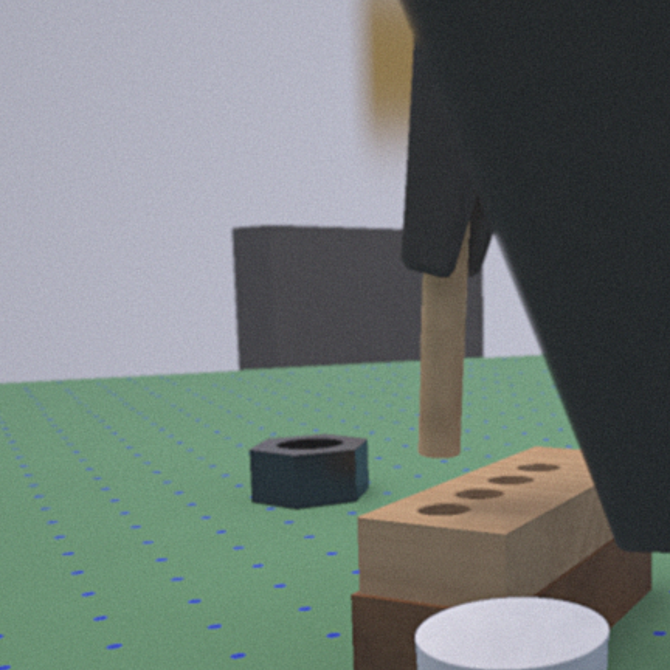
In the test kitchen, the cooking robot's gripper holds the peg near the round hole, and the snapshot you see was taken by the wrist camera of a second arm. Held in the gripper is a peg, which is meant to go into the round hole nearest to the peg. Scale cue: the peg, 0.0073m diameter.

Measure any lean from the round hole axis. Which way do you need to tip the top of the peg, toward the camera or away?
away

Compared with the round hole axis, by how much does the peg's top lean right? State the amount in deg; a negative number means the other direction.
3

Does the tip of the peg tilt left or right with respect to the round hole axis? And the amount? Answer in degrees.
left, 3°
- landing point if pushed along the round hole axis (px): (440, 508)
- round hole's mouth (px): (444, 508)
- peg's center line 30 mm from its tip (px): (445, 282)
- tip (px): (439, 452)
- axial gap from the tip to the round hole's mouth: 10.1 mm
